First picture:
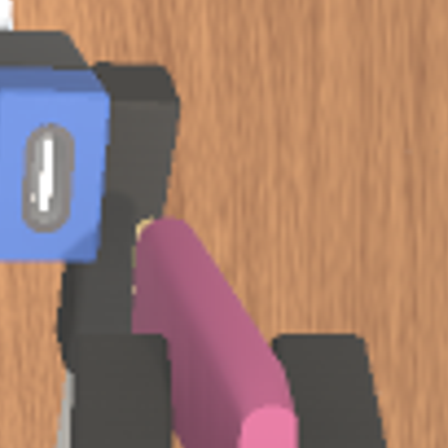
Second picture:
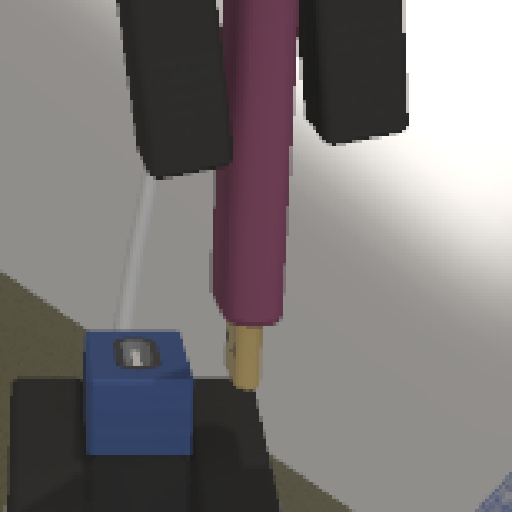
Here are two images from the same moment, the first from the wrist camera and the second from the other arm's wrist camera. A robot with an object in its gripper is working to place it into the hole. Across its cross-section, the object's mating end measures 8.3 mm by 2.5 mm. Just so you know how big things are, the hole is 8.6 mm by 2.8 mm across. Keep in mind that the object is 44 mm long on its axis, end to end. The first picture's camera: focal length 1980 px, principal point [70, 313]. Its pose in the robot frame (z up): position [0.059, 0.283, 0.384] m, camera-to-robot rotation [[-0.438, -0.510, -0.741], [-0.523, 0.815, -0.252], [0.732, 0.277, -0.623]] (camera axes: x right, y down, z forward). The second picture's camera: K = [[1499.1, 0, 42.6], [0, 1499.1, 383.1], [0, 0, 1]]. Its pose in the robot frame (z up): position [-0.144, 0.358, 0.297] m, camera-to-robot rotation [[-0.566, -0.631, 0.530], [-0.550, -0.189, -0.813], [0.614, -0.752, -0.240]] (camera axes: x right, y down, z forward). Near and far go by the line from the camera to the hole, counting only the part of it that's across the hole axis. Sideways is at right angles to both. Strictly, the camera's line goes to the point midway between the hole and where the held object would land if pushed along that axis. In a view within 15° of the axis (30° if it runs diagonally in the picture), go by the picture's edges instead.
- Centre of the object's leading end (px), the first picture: [147, 260]
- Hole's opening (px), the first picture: [48, 179]
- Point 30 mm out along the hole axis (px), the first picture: [106, 302]
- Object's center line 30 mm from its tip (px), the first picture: [221, 393]
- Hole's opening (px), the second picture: [136, 353]
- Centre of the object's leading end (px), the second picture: [241, 376]
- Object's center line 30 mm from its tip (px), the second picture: [256, 63]
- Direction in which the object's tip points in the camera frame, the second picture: [0.00, 0.94, 0.34]
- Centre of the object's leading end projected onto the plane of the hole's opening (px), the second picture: [241, 377]
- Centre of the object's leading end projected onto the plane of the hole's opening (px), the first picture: [146, 259]
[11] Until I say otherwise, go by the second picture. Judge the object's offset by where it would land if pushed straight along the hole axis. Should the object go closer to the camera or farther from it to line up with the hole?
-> Farther
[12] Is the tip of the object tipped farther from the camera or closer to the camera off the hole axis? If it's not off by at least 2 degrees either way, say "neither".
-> neither
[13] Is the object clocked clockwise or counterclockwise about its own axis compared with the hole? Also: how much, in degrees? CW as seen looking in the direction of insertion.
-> Counterclockwise, 2 degrees
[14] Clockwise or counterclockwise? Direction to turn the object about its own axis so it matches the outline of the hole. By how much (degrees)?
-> Clockwise, 2 degrees
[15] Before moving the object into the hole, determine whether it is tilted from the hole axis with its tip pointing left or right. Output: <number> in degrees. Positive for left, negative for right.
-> 0
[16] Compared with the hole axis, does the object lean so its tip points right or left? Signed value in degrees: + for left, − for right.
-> 0
